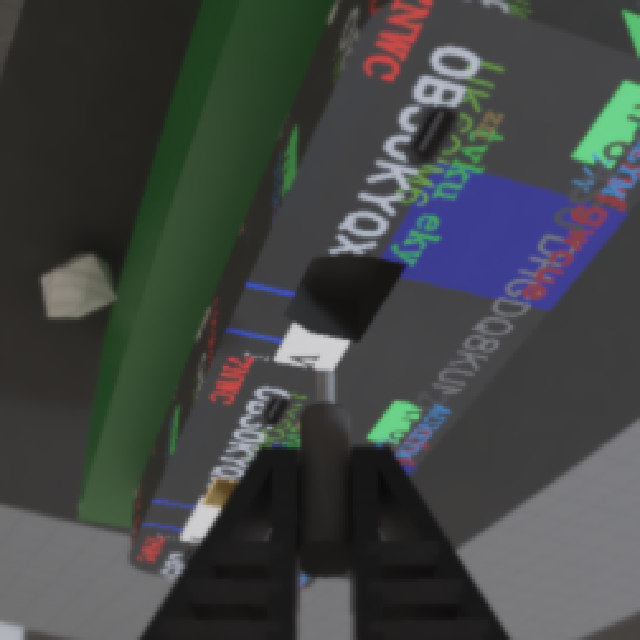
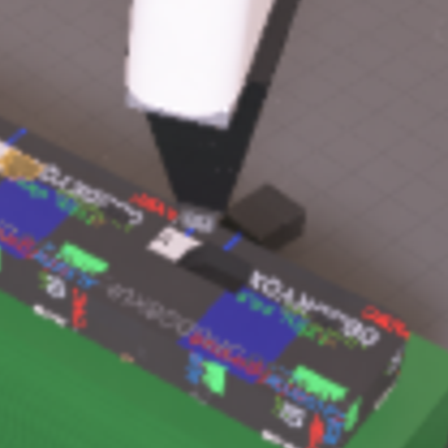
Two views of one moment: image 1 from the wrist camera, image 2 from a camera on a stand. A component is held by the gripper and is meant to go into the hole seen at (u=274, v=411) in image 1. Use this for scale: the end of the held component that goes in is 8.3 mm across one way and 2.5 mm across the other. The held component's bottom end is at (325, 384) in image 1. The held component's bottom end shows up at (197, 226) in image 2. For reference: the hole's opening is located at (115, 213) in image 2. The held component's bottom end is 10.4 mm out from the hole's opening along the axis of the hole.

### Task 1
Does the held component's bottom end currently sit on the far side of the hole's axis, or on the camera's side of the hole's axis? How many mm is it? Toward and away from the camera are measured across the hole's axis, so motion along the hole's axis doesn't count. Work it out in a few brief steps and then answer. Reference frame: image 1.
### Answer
Image 1: tip at (325, 384), hole at (274, 411)
Image 2: tip at (197, 226), hole at (115, 213)
Let g be the gap along the axis, d the offset away from image 1's camera, and s the offset to the right in image 1
s ≈ 7.7 mm
In image 1 it looks -4.1 mm out along the axis: 0.85 g + 0.53 d - 0.01 s = -4.1
In image 2 it looks 21.9 mm across the axis (right is positive): -0.97 d - 0.24 s = 21.9
Solving: g = 10.5 mm, d = -24.5 mm
Answer: 24.5 mm to the camera's side
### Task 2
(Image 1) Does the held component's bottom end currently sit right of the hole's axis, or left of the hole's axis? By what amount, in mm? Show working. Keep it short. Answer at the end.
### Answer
Tip at (325, 384), hole at (274, 411)
Gap along the axis ≈ 10.4 mm
Pushed straight in, it lands at (325, 325)
Its miss has a component of 48.5 px right
Scale that way ≈ 6.3 px/mm
Offset = 48.5 / 6.3 = 7.7 mm
Answer: 7.7 mm right
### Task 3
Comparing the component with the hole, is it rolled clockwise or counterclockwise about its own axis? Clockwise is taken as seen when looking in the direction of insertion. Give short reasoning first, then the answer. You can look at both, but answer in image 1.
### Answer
Across its tip, its midline runs from (316, 384) to (333, 384)
Matched to the hole, that would run from (316, 382) to (333, 386)
So it's rolled about 19° counterclockwise
Answer: Counterclockwise
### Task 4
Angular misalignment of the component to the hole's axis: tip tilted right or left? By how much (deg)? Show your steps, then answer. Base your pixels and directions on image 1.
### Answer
Tip at (325, 384)
20 mm back along its center line: (325, 510)
If it were straight, that would be at (325, 510)
The difference has a component of 0.0 px left
At about 7.59 px/mm, that's 0.0 / 7.59 = 0.0 mm
Its rear end leans asin(0.0 / 20) = 0° that way
Answer: 0°
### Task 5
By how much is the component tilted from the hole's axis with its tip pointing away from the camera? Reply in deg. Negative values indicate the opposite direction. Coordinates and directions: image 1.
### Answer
0
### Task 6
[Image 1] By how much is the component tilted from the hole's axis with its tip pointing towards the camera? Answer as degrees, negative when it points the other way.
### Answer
0
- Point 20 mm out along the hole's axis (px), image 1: (271, 518)
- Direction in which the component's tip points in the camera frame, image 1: [0.00, -0.78, 0.63]
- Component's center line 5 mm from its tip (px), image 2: (199, 212)
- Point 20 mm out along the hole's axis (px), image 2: (120, 159)
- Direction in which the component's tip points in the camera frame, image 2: [0.02, 0.73, 0.68]
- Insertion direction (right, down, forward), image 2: [0.02, 0.73, 0.68]
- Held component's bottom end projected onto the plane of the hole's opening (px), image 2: (194, 254)
